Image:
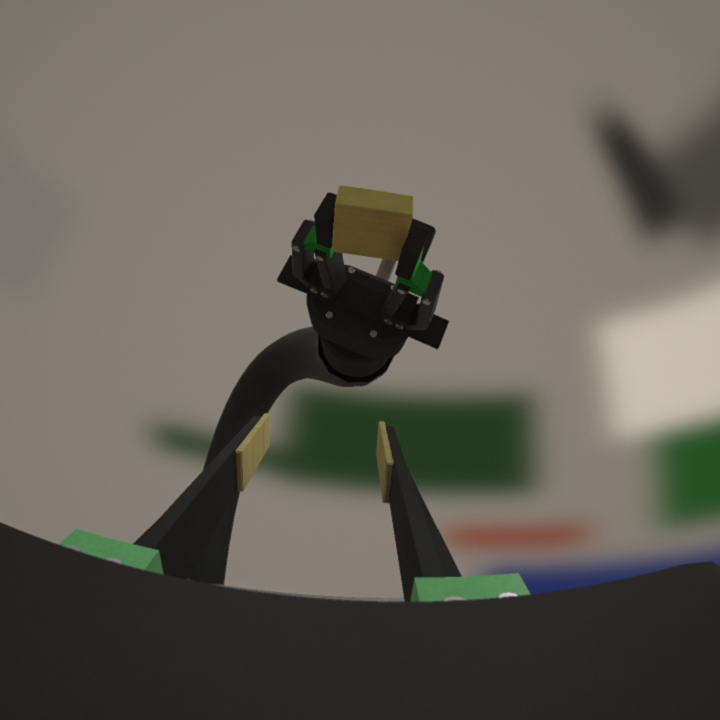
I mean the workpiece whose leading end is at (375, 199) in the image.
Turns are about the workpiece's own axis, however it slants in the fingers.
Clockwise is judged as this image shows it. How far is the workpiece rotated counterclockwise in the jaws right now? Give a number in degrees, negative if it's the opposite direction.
17
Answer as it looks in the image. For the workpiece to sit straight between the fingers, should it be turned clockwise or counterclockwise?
clockwise
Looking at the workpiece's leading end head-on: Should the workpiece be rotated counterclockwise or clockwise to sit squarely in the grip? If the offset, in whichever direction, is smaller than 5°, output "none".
clockwise
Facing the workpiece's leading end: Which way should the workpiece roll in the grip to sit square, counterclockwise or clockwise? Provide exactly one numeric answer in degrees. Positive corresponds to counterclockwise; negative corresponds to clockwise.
-17
